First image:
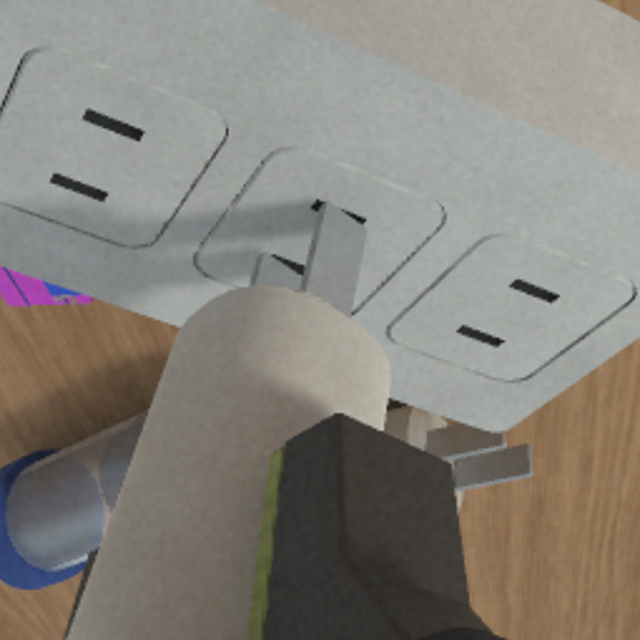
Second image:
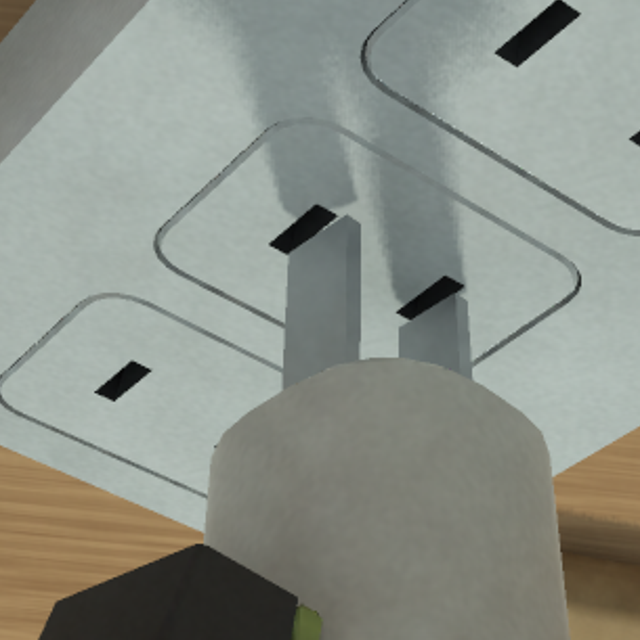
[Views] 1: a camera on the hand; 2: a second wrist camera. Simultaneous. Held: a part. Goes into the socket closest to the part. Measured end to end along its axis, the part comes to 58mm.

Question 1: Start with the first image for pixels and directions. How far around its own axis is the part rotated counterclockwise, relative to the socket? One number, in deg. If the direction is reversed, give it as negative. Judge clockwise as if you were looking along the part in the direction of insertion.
-11
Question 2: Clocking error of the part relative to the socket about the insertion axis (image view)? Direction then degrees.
CW 11 deg
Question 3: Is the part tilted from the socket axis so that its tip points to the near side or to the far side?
far side
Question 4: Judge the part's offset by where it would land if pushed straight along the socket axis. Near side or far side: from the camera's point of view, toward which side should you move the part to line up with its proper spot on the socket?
Far side
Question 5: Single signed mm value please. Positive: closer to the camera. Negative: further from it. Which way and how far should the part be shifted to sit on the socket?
-1
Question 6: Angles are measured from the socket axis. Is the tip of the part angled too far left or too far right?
Too far right
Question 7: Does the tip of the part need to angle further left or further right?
Further left
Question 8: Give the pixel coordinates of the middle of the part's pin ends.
(312, 241)
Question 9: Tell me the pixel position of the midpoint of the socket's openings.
(314, 241)
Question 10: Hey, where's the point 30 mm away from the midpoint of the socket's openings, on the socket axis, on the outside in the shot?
(288, 472)
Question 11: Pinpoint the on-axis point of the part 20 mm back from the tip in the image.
(279, 372)
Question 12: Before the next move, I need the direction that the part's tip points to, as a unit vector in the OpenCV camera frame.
[0.14, -0.59, 0.79]
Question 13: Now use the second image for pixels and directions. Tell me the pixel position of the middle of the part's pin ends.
(379, 274)
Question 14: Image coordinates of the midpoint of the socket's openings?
(367, 265)
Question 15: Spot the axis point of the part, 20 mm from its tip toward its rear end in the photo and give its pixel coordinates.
(382, 485)
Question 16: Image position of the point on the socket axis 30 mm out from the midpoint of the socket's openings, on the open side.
(307, 615)
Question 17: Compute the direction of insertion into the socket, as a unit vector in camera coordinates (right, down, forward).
[0.05, -0.69, 0.72]
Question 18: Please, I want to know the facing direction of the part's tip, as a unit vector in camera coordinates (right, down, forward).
[-0.09, -0.65, 0.76]
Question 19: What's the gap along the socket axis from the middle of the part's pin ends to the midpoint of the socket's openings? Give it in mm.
1 mm
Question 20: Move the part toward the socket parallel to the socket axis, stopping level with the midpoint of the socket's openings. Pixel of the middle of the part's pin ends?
(381, 266)
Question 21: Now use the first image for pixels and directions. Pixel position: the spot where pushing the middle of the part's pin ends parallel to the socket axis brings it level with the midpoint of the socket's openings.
(312, 235)
